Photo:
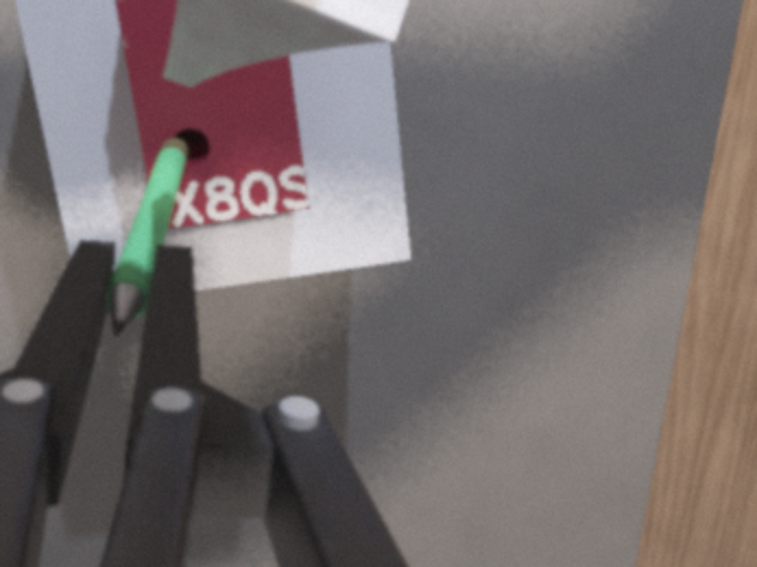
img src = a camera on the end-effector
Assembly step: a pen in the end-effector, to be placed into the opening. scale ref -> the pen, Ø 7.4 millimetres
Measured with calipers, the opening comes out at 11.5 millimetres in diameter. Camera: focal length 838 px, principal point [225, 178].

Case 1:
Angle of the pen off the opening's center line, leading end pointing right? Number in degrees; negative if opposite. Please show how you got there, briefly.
Leading end at [174, 150]
50 mm back along its center line: [156, 205]
If it were straight, that would be at [165, 203]
The difference has a component of 8.7 px left
At about 4.39 px/mm, that's 8.7 / 4.39 = 2.0 mm
Its back end leans asin(2.0 / 50) = 2° that way, so its leading end points right
=> 2

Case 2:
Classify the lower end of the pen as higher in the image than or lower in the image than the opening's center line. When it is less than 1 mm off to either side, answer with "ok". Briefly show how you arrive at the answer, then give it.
Leading end at [174, 150], opening at [190, 147]
Gap along the axis ≈ 1.7 mm
Pushed straight in, it lands at [174, 148]
Its miss has a component of 1.3 px down in the image
Scale that way ≈ 3.38 px/mm
Offset = 1.3 / 3.38 = 0.4 mm
=> ok
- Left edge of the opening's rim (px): [170, 147]
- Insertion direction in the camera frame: [-0.02, -0.27, 0.96]
